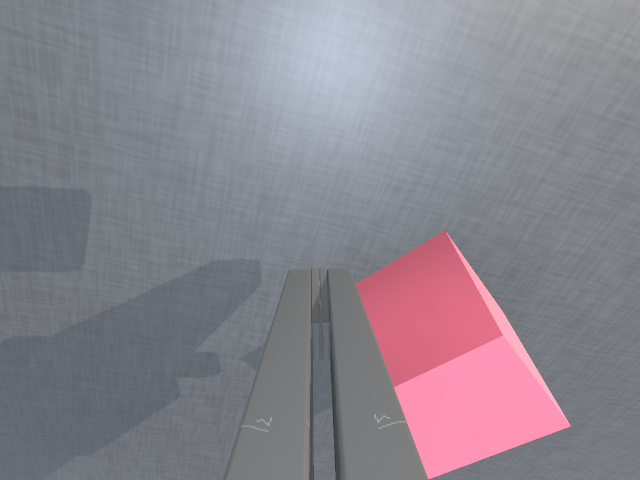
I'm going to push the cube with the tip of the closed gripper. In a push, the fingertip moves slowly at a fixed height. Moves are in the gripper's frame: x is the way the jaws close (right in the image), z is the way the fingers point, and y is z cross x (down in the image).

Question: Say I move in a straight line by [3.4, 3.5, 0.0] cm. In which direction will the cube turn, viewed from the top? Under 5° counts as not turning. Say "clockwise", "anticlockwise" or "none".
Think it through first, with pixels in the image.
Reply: The push goes from [319, 283] to [414, 357].
In the image, it goes mostly right.
The center of mass is at [435, 353]. Projected to the push's height, it's at [444, 379].
The push's line passes through the center of mass.
Pushing right, through the center of mass, slides it with almost no turn.
Answer: none
